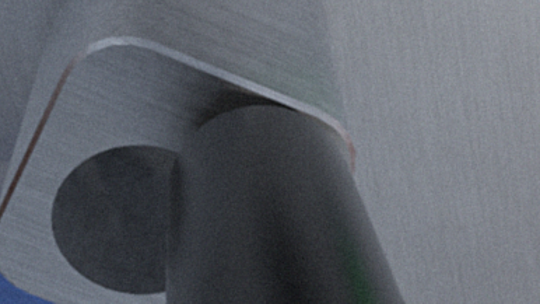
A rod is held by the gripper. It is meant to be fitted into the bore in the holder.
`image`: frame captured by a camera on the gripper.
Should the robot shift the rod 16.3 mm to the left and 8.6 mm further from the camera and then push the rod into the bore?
No. Swing the rod's tail end 12 degrees further from the camera, pivoting on its tip. Then make that move, and slide it straight in.
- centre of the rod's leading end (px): [260, 194]
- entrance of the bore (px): [140, 221]
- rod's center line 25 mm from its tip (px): [276, 281]
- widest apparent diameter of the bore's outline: 178 px
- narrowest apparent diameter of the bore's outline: 149 px
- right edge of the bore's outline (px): [229, 223]
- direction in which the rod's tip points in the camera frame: [-0.04, -0.15, 0.99]
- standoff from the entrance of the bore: 5.6 mm
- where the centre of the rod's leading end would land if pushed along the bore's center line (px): [258, 171]
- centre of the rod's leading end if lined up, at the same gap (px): [138, 246]
